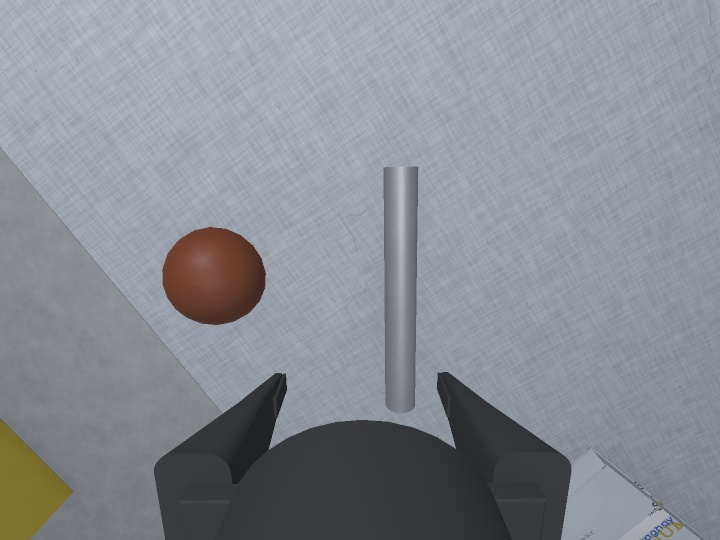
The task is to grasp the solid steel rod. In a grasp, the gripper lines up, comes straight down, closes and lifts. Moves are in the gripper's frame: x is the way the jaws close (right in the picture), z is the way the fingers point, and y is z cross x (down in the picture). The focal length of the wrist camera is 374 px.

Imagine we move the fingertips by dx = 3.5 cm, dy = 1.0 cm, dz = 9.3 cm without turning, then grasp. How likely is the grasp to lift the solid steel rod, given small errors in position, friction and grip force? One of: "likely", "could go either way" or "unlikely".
could go either way

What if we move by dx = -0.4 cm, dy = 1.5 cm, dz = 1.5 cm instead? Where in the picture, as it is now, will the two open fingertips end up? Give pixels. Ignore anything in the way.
(286, 392) and (421, 392)

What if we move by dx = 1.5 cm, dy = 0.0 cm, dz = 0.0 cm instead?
(320, 381) and (471, 380)

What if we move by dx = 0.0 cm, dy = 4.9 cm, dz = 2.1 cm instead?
(299, 444) and (425, 443)

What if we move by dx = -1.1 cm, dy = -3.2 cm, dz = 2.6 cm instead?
(270, 292) and (405, 292)
